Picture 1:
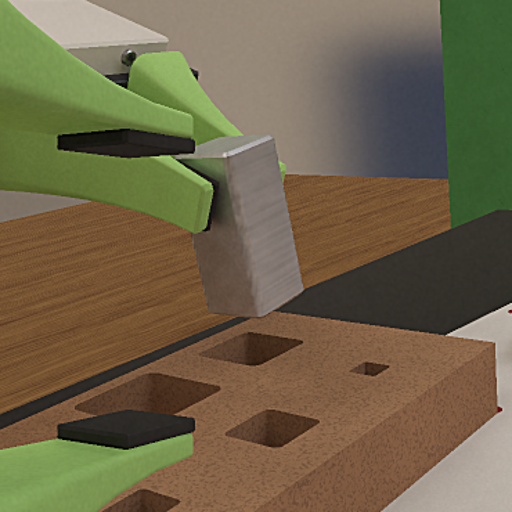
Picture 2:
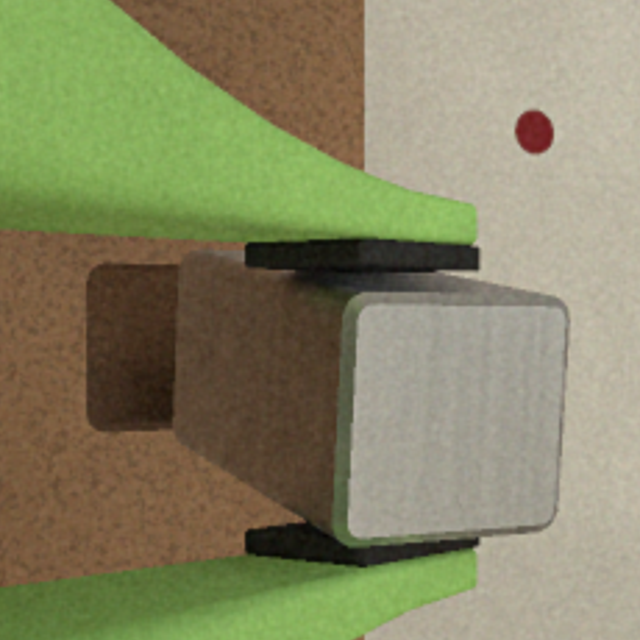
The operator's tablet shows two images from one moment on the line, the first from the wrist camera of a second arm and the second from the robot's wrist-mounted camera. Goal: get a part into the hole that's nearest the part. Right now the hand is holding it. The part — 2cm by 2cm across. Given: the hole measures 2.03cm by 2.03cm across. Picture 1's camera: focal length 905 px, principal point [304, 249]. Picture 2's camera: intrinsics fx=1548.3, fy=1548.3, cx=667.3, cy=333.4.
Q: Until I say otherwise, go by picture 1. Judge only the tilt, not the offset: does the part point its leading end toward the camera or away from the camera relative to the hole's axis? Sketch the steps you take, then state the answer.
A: If it were straight, the part would be seen about 74° from end-on
It's seen about 70° from end-on
Its tail end leans 74 - 70 = 4° toward the camera, so its leading end points away from the camera
Answer: away
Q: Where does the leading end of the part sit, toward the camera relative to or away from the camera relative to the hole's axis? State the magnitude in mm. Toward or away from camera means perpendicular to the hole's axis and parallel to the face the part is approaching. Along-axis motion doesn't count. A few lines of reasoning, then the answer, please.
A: Picture 1: leading end at [256, 302], hole at [272, 427]
Picture 2: leading end at [270, 347], hole at [171, 347]
Let g be the gap along the axis, d the offset away from picture 1's camera, and s the offset to the right in picture 1
s ≈ -0.9 mm
In picture 1 it looks 33.6 mm out along the axis: 0.92 g + 0.4 d = 33.6
In picture 2 it looks 9.7 mm out along the axis: 0.31 g - 0.65 d + 0.7 s = 9.7
Solving: g = 36.0 mm, d = 1.3 mm
Answer: away, 1.3 mm
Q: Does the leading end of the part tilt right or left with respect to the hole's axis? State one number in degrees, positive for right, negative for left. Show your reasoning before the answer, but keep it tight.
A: Leading end at [256, 302]
30 mm back along its center line: [234, 197]
If it were straight, that would be at [246, 194]
The difference has a component of 11.9 px left
At about 3.8 px/mm, that's 11.9 / 3.8 = 3.1 mm
Its tail end leans asin(3.1 / 30) = 6° that way, so its leading end points right
Answer: 6
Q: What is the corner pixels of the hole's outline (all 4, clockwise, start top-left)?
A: [221, 434], [267, 408], [323, 420], [278, 449]
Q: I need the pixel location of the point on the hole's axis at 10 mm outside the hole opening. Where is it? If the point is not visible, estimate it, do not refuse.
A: [269, 394]
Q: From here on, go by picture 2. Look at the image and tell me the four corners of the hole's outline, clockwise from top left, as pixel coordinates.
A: [86, 262], [251, 266], [251, 427], [86, 433]
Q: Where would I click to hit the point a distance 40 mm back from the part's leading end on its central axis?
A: [437, 410]
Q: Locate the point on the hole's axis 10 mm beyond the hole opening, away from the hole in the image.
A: [199, 348]
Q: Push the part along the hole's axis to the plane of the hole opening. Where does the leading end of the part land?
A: [160, 345]
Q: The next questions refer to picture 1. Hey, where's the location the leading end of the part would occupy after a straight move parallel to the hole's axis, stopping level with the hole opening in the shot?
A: [269, 426]
